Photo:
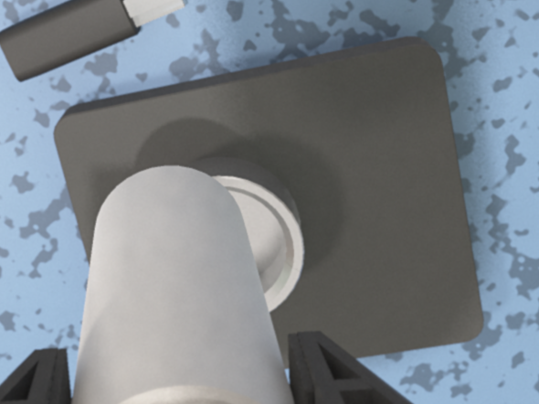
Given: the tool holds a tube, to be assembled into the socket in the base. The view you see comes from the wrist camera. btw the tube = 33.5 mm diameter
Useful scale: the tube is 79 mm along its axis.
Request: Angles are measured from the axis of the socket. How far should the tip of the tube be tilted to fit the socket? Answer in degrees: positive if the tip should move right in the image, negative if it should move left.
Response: +7°

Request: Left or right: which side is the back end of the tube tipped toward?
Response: Right

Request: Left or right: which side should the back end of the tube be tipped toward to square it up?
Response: Left

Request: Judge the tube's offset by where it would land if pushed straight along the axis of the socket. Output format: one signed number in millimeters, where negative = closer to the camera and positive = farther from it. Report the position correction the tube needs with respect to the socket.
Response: 21.4

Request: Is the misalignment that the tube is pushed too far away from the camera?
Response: No

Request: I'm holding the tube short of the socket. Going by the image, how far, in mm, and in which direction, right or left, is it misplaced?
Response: 13.0 mm, left

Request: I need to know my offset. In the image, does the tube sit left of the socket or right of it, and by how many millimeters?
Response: Left of it, 13.0 mm
